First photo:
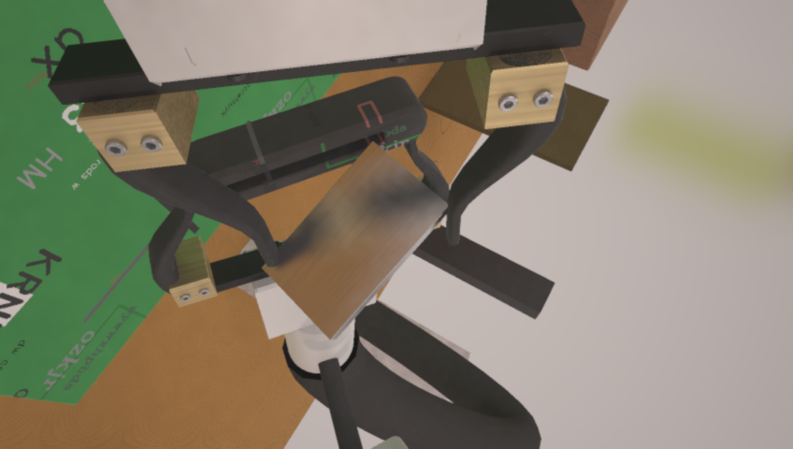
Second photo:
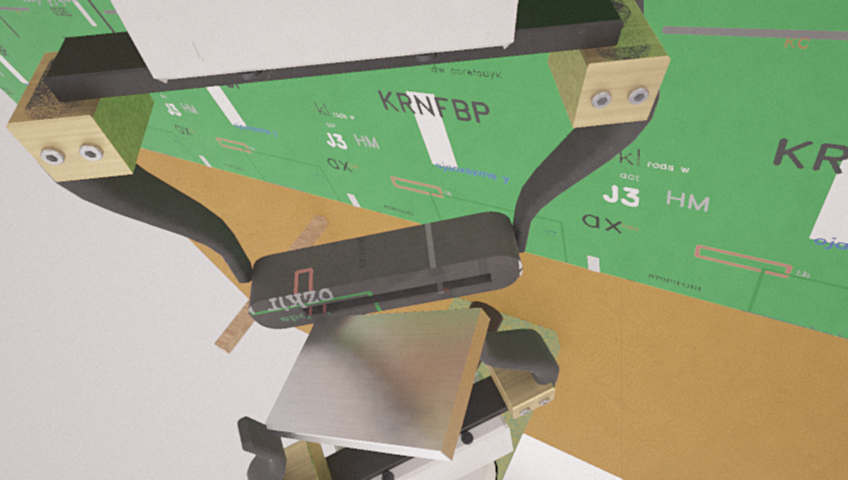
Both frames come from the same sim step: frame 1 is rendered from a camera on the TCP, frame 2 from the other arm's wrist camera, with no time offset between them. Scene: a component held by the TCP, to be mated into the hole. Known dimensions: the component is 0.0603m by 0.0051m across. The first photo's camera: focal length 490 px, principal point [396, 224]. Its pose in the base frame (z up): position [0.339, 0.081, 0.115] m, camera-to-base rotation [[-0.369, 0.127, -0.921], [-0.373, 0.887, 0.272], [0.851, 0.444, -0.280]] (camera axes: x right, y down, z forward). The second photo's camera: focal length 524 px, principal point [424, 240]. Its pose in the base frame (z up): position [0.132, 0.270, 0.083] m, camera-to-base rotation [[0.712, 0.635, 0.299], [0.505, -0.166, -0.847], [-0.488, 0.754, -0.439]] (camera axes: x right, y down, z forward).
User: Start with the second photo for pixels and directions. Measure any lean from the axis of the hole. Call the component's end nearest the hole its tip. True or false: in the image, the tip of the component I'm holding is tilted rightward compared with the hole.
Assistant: True
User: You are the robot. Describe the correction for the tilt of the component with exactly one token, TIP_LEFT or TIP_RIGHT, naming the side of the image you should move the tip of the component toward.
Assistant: TIP_LEFT
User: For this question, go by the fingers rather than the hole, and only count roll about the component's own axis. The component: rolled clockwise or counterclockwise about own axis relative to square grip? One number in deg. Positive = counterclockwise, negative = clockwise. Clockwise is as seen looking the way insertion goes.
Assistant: +17
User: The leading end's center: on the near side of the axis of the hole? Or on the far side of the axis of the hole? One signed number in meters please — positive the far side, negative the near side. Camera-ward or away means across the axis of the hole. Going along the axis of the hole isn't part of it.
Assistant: -0.0093
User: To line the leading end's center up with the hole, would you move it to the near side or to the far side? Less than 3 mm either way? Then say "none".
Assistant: Far side
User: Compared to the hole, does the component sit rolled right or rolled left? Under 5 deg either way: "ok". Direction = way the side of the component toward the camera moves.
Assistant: Left
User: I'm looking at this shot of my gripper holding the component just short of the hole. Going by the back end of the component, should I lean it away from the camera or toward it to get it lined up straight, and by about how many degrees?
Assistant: Away from the camera, 2°
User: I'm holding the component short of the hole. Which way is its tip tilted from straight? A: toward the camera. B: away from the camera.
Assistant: B
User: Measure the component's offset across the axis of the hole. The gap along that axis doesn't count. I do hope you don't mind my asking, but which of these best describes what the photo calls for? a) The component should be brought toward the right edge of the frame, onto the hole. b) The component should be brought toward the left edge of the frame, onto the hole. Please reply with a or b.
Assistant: a
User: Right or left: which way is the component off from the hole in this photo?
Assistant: It's off to the left.
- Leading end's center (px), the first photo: [319, 205]
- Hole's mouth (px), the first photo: [306, 164]
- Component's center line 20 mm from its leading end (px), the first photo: [357, 241]
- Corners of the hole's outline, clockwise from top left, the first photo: [220, 189], [384, 132], [385, 142], [225, 198]
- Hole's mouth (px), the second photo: [396, 296]
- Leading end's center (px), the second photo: [394, 317]
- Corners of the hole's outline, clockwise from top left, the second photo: [301, 309], [490, 274], [492, 283], [308, 317]
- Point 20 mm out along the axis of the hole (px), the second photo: [401, 355]
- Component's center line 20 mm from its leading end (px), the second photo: [369, 380]
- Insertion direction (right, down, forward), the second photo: [-0.10, -0.81, 0.58]
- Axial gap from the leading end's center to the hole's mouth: 0.0123 m
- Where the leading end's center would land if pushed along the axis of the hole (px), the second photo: [391, 281]
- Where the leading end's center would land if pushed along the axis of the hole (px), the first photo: [309, 181]
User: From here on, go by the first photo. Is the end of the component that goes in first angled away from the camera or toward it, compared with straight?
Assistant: toward
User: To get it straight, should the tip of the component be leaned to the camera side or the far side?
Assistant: Lean it 8° to the far side.
